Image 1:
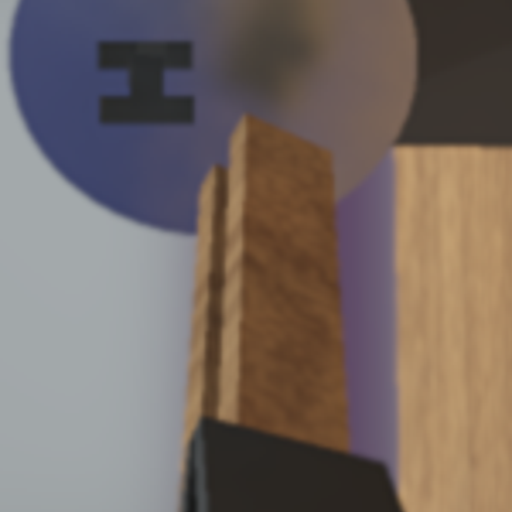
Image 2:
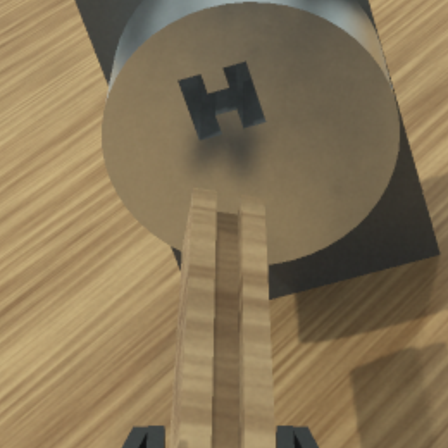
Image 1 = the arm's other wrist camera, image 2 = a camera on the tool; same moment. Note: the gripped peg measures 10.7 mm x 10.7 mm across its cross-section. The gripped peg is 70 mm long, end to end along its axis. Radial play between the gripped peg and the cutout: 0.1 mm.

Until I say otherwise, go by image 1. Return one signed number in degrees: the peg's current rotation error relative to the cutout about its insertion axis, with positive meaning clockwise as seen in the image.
27.1
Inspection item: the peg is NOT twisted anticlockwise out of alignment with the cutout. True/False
True
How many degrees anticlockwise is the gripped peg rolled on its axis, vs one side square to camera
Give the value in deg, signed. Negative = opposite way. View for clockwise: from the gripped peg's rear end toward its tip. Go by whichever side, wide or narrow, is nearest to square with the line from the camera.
-27.5
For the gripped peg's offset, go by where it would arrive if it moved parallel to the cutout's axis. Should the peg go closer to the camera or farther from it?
Closer
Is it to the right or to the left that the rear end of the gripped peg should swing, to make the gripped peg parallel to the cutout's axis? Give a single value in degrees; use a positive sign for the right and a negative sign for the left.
0.0
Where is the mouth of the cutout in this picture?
(146, 82)
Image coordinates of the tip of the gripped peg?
(266, 166)
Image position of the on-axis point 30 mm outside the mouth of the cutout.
(125, 230)
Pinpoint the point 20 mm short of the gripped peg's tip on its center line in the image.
(265, 273)
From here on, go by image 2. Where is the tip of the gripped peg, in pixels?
(223, 221)
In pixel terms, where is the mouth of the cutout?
(222, 101)
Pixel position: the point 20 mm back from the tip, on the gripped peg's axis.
(222, 299)
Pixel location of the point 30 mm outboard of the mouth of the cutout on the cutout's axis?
(220, 202)
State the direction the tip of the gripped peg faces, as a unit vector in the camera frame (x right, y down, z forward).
[-0.04, -0.41, 0.91]
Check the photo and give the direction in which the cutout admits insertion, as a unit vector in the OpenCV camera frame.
[-0.04, -0.41, 0.91]
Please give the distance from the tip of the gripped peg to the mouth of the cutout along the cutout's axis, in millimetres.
11 mm
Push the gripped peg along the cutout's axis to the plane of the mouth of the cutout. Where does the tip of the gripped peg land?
(223, 183)
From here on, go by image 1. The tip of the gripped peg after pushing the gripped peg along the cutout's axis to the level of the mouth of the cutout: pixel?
(266, 115)
